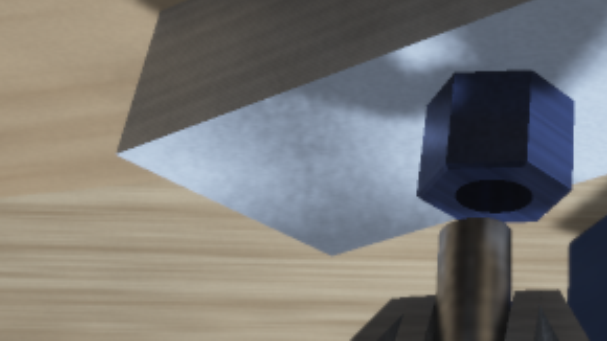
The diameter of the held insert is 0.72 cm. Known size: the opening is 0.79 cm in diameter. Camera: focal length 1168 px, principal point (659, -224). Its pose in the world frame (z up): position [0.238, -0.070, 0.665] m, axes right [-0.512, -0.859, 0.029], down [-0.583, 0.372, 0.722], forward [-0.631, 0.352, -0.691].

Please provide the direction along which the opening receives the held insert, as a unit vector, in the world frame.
[0.00, 0.00, -1.00]
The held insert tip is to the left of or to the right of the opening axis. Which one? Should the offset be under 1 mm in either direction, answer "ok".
Left
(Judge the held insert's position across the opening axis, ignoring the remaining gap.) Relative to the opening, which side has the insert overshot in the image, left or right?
Left
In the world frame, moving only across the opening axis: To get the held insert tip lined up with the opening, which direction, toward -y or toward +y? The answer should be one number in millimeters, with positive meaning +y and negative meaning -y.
-2
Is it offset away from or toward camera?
Away
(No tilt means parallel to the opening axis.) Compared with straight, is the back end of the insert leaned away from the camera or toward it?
Toward the camera
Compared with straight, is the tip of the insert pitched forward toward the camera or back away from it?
The tip is pitched back away from the camera.
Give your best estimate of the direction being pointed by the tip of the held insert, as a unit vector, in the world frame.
[-0.02, 0.08, -1.00]
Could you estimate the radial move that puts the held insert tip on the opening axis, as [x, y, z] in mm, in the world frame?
[0.1, -2.1, 0.0]
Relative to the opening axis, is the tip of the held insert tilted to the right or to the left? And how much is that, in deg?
Left, 3°
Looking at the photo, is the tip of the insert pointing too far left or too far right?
It's pointing too far left.
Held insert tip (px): (475, 234)
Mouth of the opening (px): (494, 196)
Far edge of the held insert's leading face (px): (474, 251)
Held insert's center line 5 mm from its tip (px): (474, 284)
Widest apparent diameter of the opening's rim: 78 px
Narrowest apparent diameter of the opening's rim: 34 px
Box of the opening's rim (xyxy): [454, 179, 533, 213]
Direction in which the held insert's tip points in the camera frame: [-0.09, -0.67, 0.73]
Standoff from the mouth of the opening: 3 mm
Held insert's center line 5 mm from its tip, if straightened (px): (471, 286)
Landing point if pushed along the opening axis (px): (478, 202)
